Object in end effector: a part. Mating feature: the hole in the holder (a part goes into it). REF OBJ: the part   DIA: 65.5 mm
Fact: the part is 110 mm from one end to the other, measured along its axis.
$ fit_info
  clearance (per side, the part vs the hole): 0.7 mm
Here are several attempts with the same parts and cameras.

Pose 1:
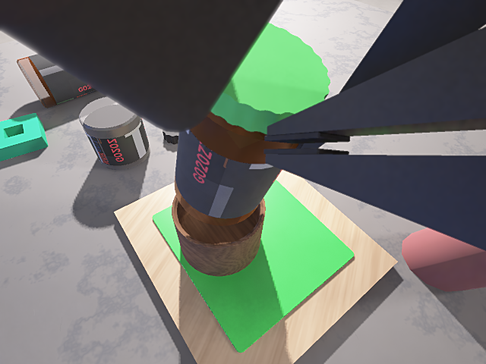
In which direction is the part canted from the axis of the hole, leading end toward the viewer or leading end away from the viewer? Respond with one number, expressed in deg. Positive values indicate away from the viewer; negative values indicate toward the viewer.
10

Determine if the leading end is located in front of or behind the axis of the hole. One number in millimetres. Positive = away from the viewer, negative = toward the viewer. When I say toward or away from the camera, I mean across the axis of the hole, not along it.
3.8

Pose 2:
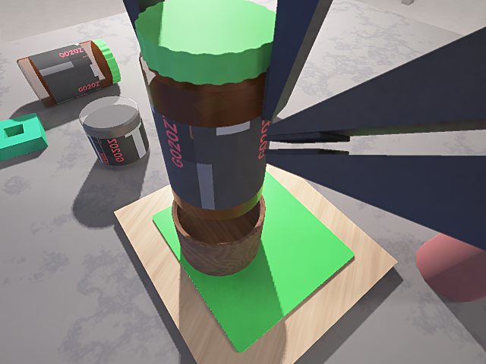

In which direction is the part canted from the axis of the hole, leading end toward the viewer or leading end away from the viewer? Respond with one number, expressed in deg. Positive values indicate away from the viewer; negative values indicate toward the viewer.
0

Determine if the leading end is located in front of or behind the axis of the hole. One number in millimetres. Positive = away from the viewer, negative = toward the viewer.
0.0

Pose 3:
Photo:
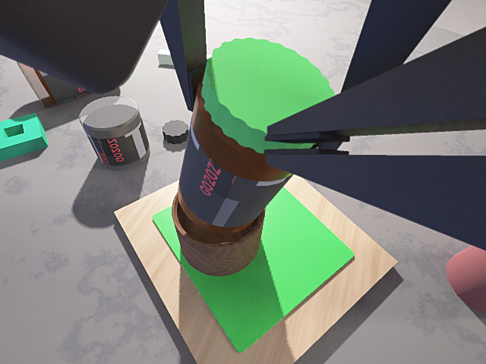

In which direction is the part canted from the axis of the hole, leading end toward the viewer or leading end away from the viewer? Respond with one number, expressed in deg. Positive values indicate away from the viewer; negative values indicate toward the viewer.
11

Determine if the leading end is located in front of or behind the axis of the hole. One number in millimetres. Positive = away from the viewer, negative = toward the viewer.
2.1

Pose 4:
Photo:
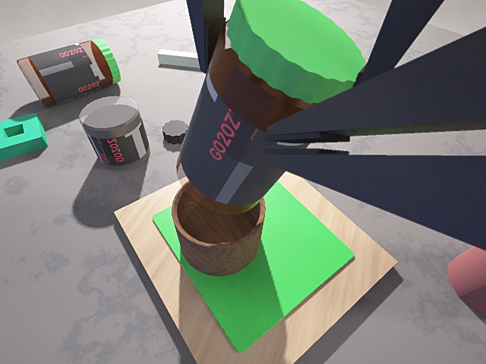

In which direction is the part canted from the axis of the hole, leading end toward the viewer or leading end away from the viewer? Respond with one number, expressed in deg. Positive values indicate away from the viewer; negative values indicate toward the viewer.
7

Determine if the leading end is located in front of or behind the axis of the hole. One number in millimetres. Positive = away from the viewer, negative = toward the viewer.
3.3

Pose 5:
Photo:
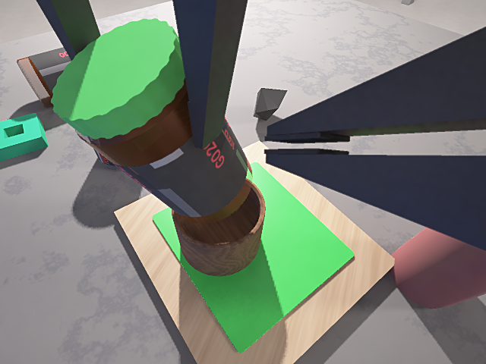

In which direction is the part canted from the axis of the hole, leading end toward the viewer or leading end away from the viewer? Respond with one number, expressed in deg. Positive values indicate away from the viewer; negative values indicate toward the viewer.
8

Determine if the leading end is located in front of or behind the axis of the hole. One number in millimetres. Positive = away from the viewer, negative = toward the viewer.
6.0

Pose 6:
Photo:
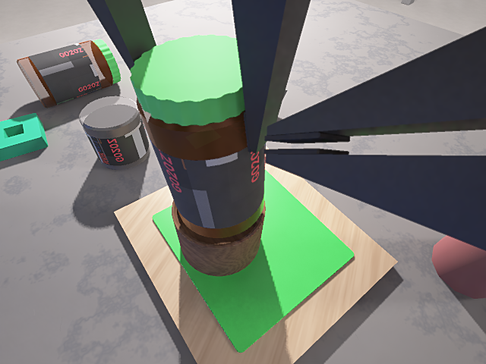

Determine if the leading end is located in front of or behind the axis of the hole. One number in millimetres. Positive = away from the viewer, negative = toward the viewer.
-2.8

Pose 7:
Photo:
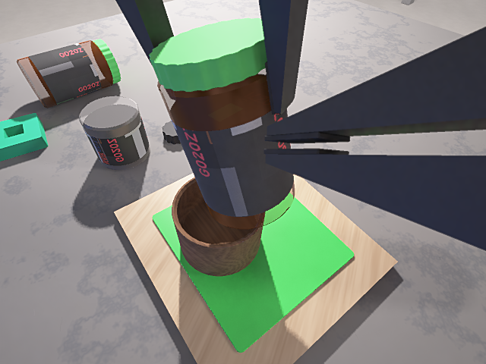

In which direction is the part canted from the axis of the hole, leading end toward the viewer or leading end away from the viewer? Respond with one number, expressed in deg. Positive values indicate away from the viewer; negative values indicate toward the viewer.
-8

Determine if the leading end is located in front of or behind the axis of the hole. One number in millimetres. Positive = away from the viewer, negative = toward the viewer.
-3.4

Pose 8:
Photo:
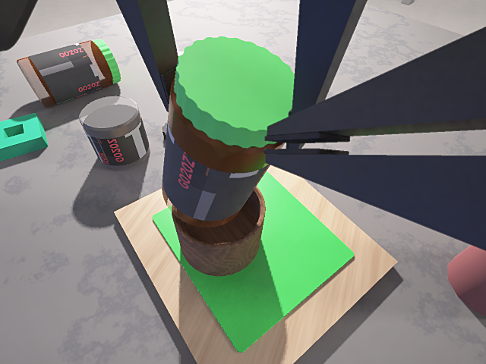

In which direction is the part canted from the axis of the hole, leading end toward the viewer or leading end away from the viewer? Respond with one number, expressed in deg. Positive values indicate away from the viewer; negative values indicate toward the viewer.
11

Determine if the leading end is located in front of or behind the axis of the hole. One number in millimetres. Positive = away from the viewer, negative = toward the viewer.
10.1
